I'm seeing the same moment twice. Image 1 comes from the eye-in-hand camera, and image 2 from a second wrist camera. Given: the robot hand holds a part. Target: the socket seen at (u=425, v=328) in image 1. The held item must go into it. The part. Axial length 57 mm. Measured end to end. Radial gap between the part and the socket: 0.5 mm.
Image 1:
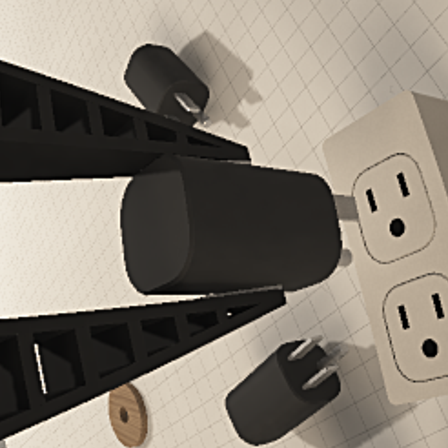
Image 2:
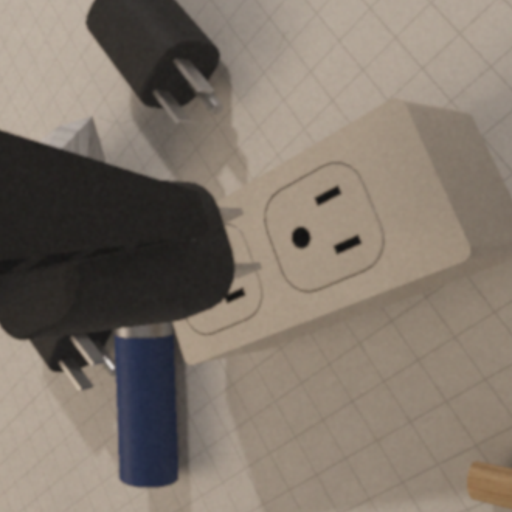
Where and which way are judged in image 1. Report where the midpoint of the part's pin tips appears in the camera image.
[342, 235]
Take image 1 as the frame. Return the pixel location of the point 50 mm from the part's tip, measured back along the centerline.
[181, 227]
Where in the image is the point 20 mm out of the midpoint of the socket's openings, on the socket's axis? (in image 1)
[383, 339]
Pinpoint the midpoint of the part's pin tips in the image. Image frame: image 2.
[224, 251]
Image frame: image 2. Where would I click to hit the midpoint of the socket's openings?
[214, 279]
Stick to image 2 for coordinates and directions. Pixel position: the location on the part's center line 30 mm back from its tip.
[132, 253]
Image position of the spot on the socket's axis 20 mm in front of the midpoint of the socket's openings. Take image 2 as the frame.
[163, 284]
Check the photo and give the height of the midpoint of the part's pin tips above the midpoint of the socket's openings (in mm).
27.6 mm
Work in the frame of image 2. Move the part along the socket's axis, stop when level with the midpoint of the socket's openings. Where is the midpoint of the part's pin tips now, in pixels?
[296, 247]
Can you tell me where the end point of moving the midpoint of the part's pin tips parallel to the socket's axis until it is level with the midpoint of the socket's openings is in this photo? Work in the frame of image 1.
[403, 233]
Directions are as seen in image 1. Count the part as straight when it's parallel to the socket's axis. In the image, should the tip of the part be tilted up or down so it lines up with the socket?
up
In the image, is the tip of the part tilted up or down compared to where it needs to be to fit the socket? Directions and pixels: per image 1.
down
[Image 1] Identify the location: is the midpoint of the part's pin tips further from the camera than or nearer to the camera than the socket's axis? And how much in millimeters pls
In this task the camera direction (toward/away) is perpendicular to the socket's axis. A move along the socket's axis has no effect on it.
Further, 3.2 mm
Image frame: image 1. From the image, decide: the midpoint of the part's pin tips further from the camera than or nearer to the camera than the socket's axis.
Further
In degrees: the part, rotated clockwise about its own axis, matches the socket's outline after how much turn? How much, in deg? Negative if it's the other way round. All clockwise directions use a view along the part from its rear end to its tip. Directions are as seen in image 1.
-2
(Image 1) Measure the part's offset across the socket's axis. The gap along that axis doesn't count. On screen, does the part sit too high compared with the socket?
Yes
